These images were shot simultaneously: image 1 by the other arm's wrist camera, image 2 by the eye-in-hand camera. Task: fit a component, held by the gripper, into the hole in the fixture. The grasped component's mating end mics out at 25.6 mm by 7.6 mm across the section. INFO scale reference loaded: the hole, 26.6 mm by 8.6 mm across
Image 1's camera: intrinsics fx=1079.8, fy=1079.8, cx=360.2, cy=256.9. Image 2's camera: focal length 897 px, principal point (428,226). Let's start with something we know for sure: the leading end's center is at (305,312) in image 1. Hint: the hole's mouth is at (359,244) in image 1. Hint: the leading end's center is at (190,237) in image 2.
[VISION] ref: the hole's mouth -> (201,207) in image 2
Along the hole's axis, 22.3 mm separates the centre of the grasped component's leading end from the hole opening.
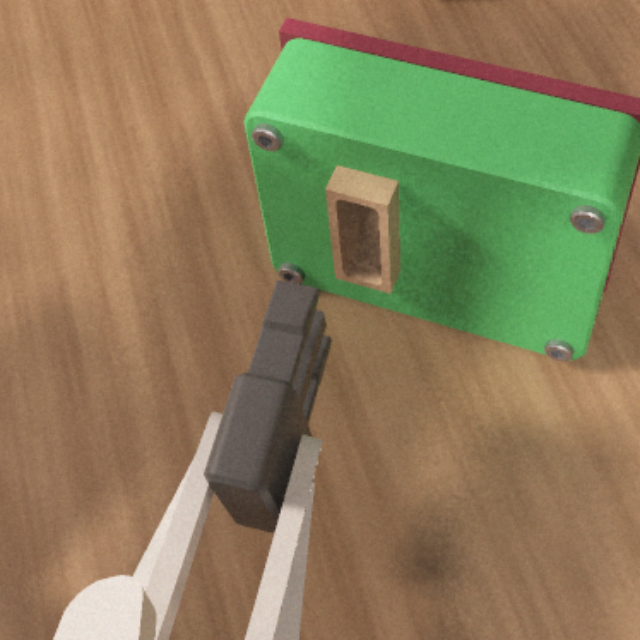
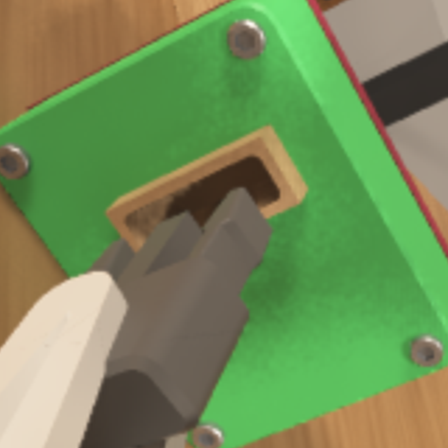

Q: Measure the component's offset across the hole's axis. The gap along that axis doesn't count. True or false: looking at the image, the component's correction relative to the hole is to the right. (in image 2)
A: False

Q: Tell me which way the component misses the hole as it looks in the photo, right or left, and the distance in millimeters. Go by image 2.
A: Right, 6.1 millimeters

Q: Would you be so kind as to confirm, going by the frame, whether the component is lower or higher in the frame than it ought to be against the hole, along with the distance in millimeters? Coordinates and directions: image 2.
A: Higher, 5.3 mm

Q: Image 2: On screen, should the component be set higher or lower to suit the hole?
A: lower

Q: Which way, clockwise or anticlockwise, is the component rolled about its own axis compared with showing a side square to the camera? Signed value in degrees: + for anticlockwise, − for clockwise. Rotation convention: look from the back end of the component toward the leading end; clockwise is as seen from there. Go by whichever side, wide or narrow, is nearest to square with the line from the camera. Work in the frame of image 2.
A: -28

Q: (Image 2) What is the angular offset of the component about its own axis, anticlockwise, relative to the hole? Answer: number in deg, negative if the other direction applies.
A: 0

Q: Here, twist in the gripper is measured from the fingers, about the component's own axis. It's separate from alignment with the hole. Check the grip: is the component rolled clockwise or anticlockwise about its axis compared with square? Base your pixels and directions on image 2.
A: Anticlockwise

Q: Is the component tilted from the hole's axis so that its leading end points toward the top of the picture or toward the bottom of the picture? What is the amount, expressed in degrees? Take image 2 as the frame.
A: Up, 8°

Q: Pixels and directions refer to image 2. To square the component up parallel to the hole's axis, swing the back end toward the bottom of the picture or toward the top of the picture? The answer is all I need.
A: Up
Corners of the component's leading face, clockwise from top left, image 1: (276,280), (318,288), (332,342), (293,334)
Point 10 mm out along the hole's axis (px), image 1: (342,284)
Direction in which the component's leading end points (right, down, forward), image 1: [0.24, -0.86, 0.44]
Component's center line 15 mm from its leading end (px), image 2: (146,303)
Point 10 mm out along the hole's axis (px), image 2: (181,233)
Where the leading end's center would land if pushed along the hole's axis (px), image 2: (235,178)
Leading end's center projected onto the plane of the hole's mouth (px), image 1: (348,218)
